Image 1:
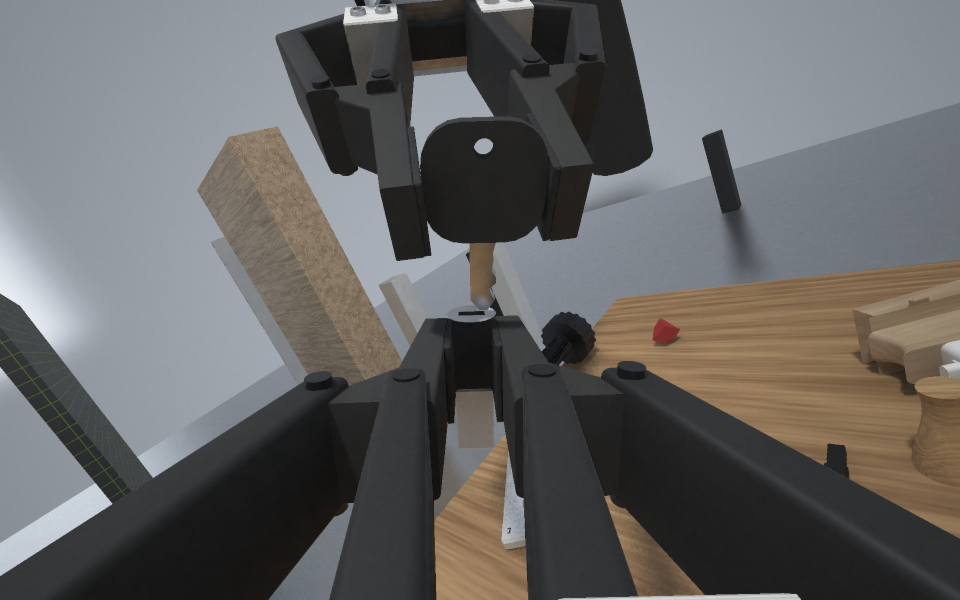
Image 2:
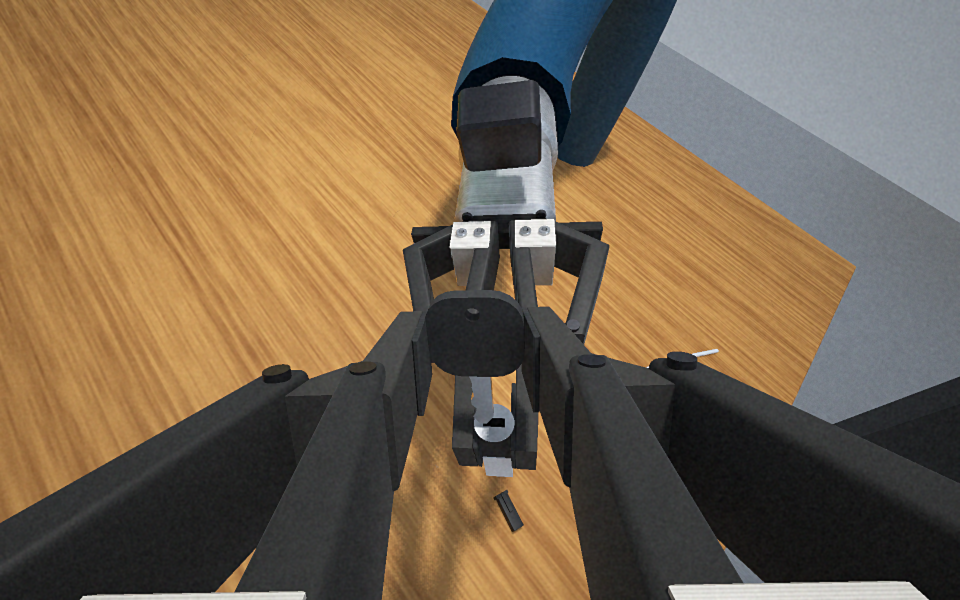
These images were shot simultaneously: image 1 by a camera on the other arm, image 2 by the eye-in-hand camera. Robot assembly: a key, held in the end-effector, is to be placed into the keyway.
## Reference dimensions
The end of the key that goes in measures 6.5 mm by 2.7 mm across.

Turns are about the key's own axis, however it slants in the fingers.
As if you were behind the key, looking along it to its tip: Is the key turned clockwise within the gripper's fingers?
yes

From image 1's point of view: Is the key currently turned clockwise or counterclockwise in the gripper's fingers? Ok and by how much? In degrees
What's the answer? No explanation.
clockwise, 8°
